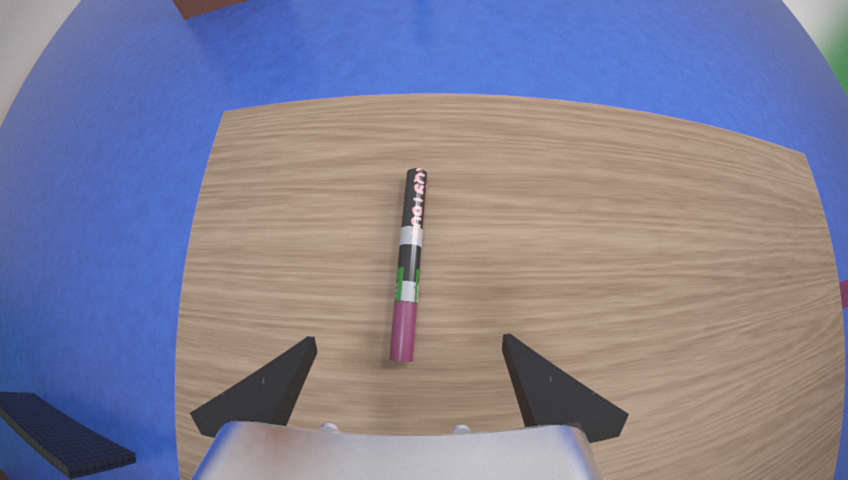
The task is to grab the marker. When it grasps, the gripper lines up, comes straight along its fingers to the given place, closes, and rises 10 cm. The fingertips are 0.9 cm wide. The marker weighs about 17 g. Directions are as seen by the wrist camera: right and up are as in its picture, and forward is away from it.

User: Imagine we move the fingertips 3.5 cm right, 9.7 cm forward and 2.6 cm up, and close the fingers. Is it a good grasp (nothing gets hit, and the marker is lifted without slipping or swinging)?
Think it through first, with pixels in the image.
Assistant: Open fingertips: (406, 268) and (521, 264)
Their height above the table: 1.1 cm
Way in: a finger hits the marker at (406, 278).
Answer: No

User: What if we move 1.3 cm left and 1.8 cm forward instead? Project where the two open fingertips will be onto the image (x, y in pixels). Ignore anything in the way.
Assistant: (303, 331) and (468, 331)

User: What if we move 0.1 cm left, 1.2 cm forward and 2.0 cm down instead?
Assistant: (323, 375) and (492, 374)
